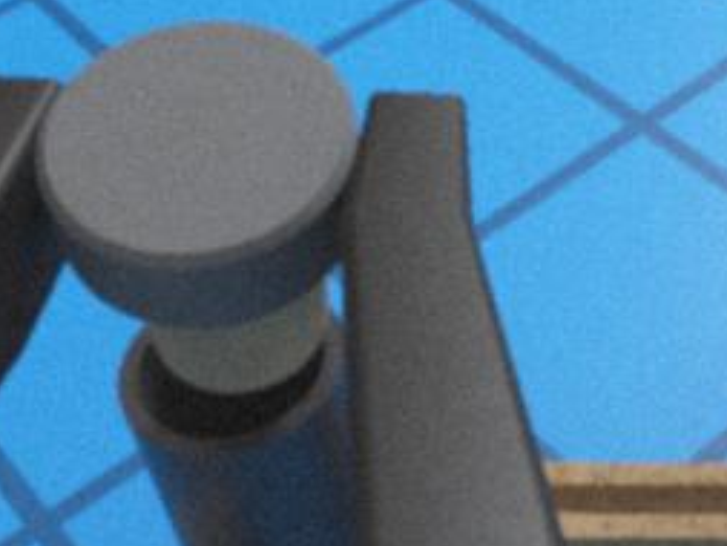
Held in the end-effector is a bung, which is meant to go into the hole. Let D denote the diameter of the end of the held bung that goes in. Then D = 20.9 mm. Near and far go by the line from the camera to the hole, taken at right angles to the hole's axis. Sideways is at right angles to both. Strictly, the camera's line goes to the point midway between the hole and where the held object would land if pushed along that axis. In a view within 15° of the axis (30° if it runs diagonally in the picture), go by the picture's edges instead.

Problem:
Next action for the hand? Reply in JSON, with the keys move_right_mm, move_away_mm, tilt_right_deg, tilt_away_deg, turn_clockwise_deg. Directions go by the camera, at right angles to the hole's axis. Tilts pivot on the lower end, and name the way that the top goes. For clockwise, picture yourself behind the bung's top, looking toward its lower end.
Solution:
{"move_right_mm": -2.5, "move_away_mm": 4.2, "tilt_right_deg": -2, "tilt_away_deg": 11, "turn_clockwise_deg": 0}
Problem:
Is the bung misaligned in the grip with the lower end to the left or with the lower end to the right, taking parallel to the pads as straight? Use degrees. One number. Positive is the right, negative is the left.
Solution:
0
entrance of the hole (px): (231,361)
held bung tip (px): (241,315)
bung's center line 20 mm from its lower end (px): (215,207)
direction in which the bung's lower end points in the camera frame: [-0.05, 0.63, 0.77]
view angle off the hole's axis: 42 deg
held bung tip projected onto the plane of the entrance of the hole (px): (262,380)
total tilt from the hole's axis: 11 deg
